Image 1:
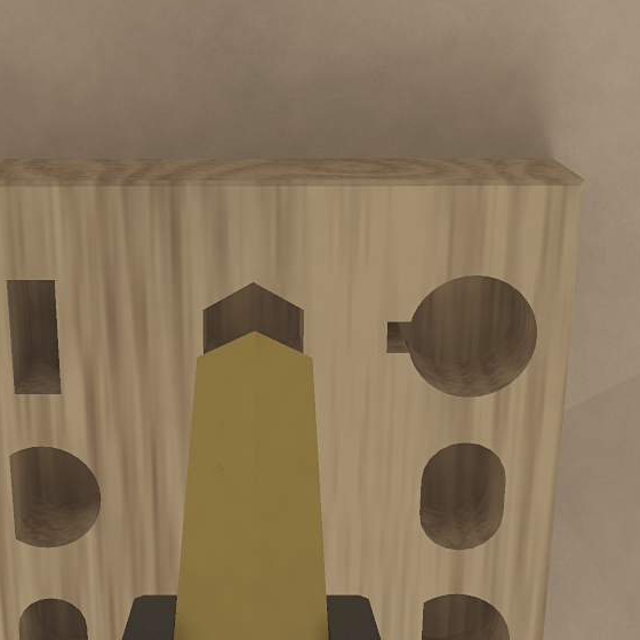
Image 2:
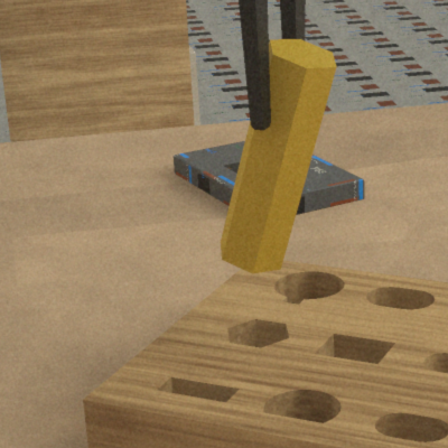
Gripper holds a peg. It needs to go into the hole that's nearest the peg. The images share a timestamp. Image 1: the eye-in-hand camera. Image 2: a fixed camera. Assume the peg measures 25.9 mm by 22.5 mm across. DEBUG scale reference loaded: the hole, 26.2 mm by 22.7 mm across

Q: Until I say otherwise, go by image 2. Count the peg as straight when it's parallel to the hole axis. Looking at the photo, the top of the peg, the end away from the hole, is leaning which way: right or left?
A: right
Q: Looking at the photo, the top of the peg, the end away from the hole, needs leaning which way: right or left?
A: left
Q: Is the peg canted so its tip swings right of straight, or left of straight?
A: Left
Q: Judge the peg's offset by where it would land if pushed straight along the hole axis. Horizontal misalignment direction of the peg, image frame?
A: left
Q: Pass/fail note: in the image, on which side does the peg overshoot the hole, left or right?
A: Left
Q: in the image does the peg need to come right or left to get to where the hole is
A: right
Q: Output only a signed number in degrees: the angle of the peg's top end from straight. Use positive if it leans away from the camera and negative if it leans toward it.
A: -9
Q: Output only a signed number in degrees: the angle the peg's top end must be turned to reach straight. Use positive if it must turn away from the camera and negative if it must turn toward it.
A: 9
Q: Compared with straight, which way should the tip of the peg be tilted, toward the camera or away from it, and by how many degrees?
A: Toward the camera, 9°
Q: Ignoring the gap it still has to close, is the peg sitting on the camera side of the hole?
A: No
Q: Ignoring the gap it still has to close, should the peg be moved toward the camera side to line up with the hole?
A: Yes
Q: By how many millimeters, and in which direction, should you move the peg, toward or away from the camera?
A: 0.9 mm toward the camera
